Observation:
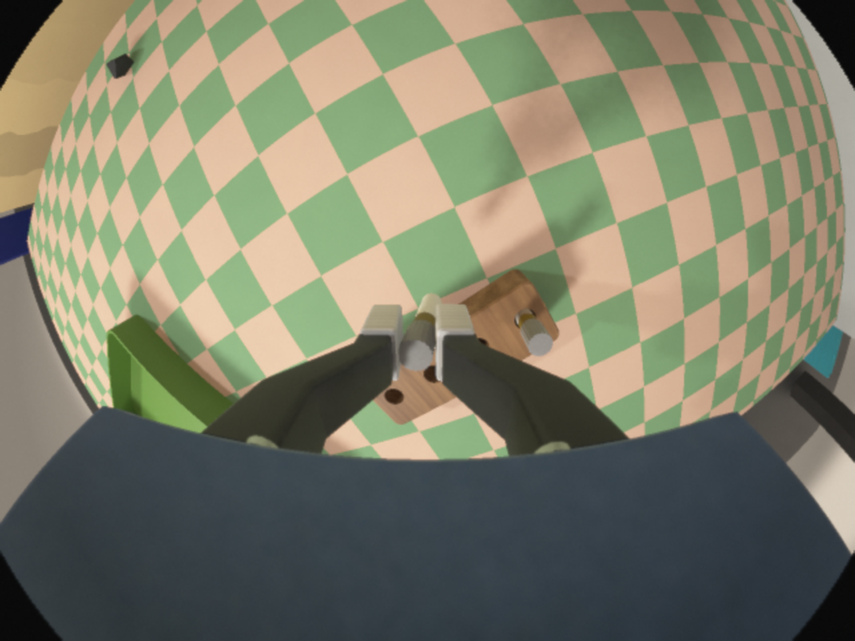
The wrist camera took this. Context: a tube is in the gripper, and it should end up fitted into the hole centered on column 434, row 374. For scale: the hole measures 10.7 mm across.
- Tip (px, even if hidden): (432, 301)
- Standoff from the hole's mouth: 7 mm
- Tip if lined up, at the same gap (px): (433, 381)
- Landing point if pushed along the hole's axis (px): (432, 296)
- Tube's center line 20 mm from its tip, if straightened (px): (429, 320)
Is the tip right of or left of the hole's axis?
Left
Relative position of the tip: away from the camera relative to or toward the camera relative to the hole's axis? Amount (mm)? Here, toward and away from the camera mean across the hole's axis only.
Toward, 40 mm
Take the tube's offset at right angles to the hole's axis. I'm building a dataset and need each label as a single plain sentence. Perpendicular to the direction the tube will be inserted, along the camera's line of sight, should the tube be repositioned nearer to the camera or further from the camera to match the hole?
It should be repositioned further from the camera.
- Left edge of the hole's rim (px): (423, 373)
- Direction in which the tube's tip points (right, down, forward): [0.12, -0.39, 0.91]
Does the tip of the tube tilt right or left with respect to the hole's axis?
Right
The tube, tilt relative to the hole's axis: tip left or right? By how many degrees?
Right, 4°
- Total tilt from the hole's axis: 4°
